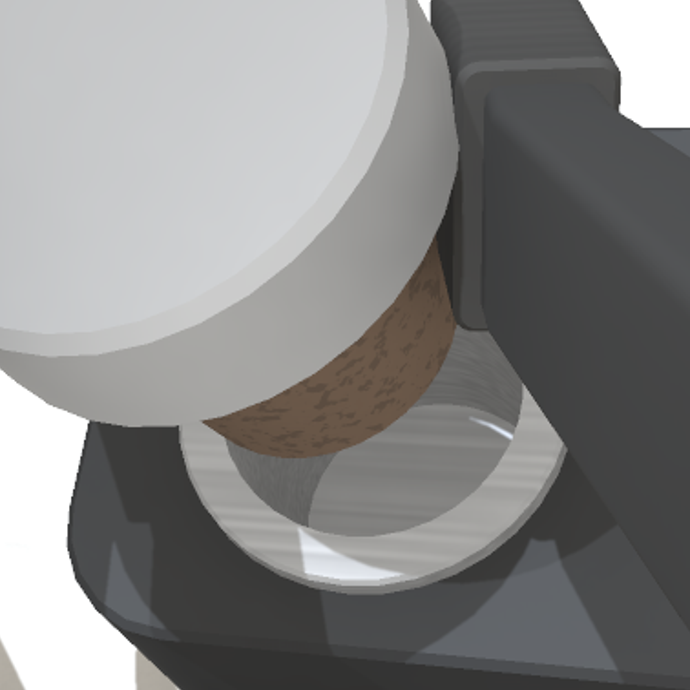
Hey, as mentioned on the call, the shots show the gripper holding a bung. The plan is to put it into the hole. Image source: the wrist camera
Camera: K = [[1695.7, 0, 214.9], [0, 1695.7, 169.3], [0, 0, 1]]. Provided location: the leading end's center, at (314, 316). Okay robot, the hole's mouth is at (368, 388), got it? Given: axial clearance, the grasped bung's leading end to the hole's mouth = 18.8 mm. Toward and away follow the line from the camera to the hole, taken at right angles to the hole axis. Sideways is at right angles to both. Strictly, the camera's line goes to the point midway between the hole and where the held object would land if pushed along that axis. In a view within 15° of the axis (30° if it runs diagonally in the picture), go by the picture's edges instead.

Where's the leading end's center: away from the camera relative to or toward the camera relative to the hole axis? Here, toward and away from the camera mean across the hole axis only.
toward
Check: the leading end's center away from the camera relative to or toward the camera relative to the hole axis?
toward
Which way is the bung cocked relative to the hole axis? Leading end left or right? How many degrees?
right, 7 degrees
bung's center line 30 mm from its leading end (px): (152, 117)
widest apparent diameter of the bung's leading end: 300 px
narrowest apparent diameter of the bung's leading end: 250 px
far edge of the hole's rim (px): (309, 272)
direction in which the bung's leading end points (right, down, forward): [0.40, 0.50, 0.77]
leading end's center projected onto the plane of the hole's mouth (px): (363, 413)
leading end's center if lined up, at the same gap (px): (320, 289)
